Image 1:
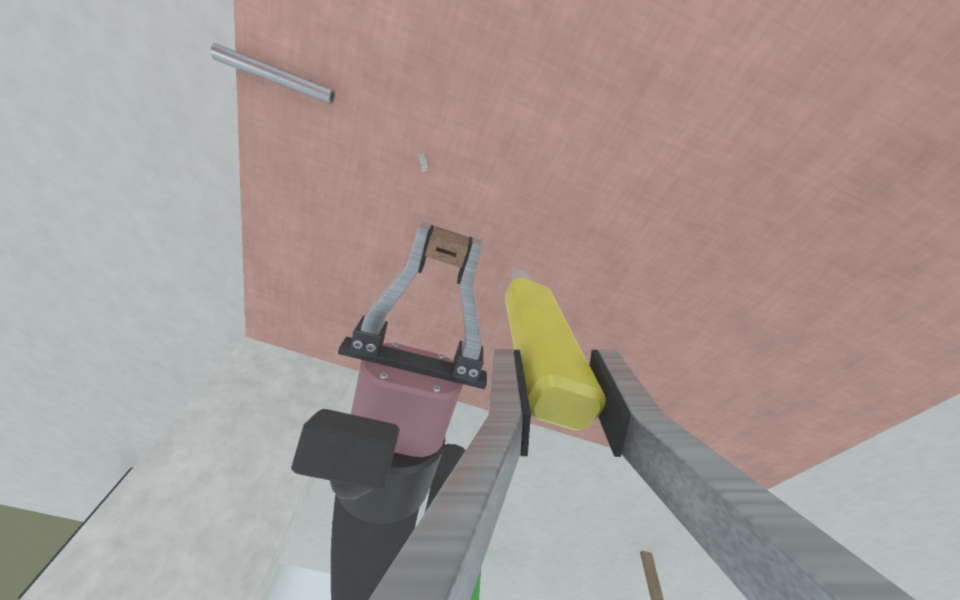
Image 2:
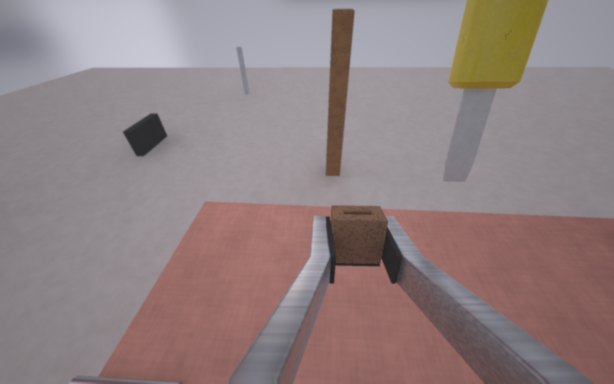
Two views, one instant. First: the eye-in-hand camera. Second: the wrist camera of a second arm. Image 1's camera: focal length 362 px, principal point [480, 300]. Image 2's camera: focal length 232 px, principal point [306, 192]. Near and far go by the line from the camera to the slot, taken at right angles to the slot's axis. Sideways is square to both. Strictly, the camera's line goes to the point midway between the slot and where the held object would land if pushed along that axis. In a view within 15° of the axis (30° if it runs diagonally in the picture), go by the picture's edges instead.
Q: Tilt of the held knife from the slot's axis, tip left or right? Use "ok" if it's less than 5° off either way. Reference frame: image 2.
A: ok

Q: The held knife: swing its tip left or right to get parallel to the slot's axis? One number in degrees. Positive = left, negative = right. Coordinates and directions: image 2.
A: 1

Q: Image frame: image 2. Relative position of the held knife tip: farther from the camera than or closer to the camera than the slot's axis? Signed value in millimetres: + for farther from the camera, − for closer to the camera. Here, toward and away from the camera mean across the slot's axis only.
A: 21.8

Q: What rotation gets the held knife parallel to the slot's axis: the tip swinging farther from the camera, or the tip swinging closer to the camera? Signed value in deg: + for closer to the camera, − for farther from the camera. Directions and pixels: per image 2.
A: -1

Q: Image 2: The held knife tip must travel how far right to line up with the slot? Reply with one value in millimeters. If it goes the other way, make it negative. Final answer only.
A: -32.7

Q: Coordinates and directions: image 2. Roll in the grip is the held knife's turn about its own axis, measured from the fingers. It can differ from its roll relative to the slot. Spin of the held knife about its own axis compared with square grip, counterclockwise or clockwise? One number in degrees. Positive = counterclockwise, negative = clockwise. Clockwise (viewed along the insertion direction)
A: -21
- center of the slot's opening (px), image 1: [446, 252]
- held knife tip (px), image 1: [519, 270]
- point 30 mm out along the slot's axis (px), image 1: [441, 271]
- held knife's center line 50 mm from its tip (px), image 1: [532, 309]
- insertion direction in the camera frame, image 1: [-0.01, -0.42, 0.91]
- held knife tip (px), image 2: [454, 181]
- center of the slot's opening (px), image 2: [358, 212]
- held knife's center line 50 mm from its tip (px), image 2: [495, 34]
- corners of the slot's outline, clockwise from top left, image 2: [343, 210], [371, 211], [372, 214], [344, 213]
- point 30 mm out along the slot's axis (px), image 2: [366, 138]
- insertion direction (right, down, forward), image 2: [0.00, 0.90, 0.44]
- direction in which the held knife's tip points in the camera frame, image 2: [0.01, 0.91, 0.42]
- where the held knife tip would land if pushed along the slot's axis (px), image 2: [446, 205]
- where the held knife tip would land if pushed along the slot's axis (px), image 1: [516, 263]

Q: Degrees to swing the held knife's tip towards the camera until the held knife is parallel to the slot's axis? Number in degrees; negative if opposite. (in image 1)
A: 2

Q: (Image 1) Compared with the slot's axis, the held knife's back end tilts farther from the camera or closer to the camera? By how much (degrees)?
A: closer, 2°
